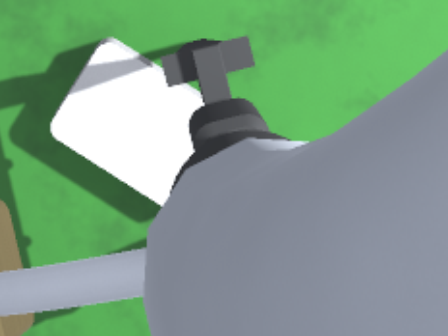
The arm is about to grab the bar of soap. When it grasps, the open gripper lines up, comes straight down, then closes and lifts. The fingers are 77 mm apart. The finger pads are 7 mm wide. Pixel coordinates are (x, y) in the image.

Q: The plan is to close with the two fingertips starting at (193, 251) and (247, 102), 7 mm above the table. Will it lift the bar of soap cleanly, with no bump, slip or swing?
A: No.
